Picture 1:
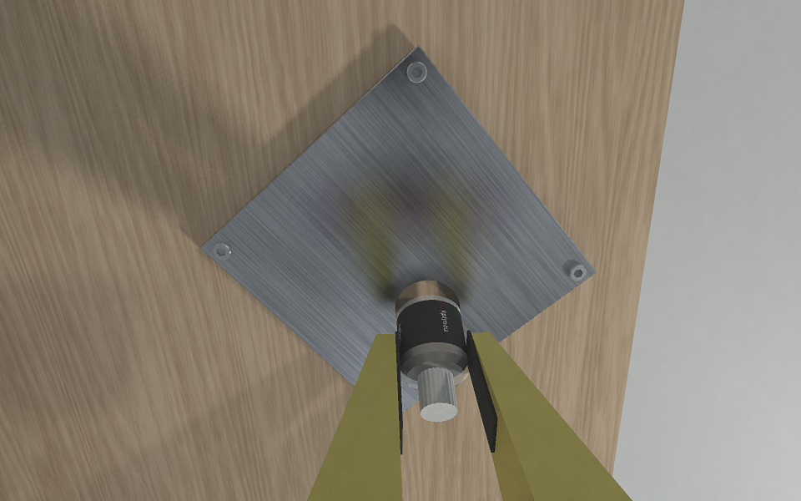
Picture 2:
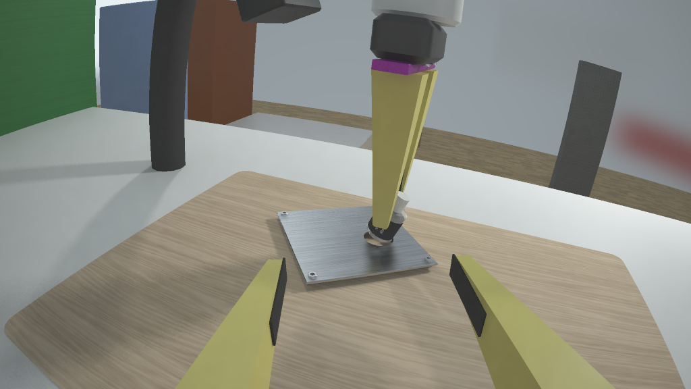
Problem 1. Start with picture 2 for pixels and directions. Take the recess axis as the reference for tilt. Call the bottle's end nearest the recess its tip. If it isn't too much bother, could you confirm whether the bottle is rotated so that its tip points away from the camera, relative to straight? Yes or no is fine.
Yes
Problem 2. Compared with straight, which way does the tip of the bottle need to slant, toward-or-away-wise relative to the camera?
Toward the camera
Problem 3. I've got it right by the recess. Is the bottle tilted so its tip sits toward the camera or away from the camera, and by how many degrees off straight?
Tip away from the camera, 4°
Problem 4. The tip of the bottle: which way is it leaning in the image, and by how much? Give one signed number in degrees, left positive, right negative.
21°
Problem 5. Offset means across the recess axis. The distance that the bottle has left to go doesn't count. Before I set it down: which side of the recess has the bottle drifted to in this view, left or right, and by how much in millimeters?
Left, 1 millimeter
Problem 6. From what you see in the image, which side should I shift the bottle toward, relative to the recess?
The right
